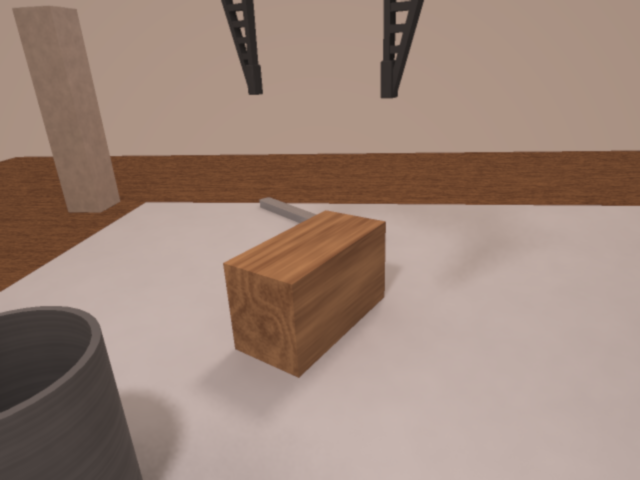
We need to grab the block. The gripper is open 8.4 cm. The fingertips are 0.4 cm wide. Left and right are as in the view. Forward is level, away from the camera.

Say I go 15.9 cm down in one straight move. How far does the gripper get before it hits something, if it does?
About 10.6 cm
